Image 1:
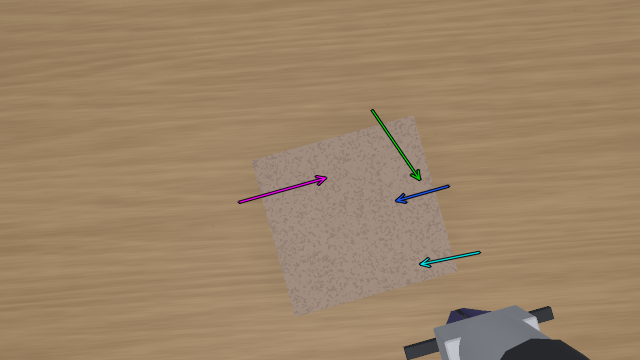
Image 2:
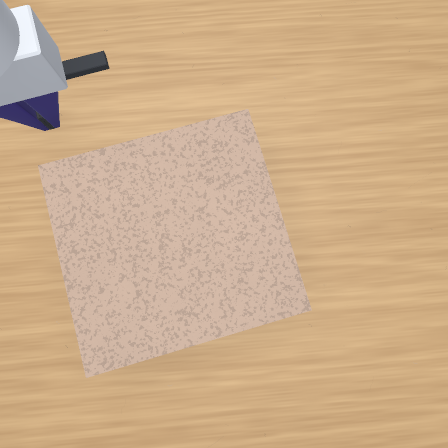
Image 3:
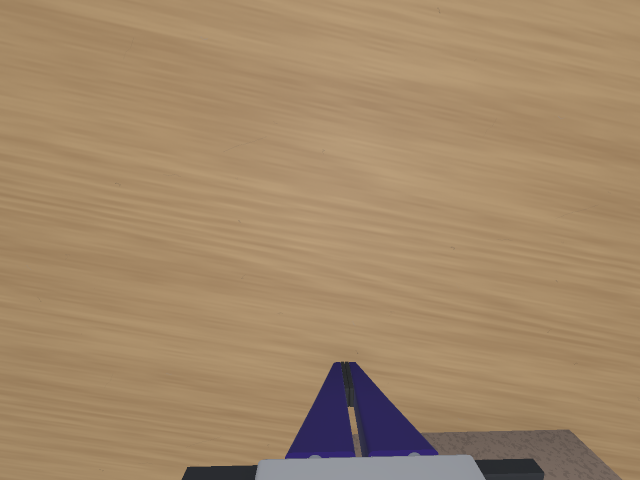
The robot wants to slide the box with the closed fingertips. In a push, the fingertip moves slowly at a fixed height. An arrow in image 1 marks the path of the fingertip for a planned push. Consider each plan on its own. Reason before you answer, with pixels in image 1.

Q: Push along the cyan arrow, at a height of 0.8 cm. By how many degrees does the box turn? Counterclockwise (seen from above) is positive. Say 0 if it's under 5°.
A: Center of mass: [352, 214]
Path: [479, 252] to [421, 264]
Looking along the push, its line passes 6.0 cm left of the center of mass.
Pushing on the left turns it clockwise.
Answer: -16

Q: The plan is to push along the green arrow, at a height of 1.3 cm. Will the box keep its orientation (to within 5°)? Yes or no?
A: Center of mass: [352, 214]
Path: [372, 110] to [419, 179]
Looking along the push, its line passes 7.0 cm left of the center of mass.
Pushing on the left turns it clockwise.
Answer: No

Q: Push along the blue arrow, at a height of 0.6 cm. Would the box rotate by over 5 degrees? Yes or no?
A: Center of mass: [352, 214]
Path: [448, 186] to [397, 200]
The line of the push goes through the center of mass.
That leaves almost no lever to turn it.
Answer: No
